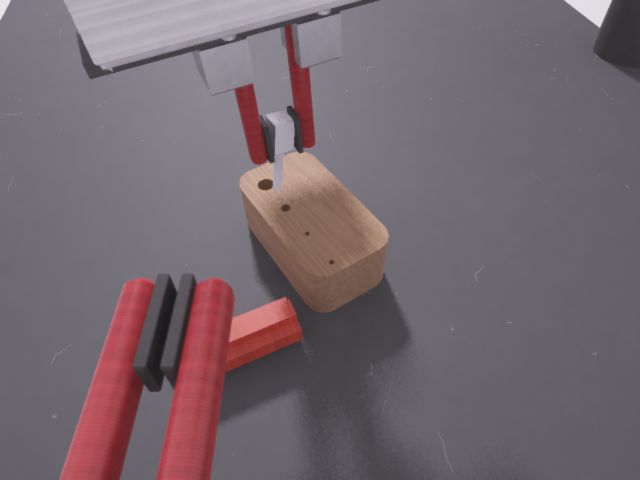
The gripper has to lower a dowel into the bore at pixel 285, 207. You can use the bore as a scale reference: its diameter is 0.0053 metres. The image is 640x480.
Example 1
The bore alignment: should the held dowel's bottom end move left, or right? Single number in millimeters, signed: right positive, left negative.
3
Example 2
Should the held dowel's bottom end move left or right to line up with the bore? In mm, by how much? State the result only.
Right, 3 mm
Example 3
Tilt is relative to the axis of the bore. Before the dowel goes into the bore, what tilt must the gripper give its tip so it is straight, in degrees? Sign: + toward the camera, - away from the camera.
-2.0°
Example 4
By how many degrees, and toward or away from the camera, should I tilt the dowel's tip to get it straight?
2.0 degrees, away from the camera.
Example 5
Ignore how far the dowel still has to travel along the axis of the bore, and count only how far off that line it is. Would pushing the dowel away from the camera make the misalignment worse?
Yes
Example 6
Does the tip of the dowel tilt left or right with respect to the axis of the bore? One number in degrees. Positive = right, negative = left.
-7.3
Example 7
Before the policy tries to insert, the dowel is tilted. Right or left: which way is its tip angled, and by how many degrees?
Left, 7.3 degrees
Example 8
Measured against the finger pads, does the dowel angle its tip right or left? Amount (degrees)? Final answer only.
Left, 9.7 degrees
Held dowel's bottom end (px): [277, 187]
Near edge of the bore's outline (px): [286, 211]
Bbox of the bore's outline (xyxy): [280, 204, 290, 211]
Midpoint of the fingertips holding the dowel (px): [283, 152]
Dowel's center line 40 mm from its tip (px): [279, 119]
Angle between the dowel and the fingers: 9.7 degrees
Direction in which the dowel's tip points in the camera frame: [-0.10, 0.68, 0.73]
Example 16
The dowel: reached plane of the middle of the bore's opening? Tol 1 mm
No
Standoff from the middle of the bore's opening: 8 mm
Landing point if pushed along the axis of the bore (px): [278, 198]
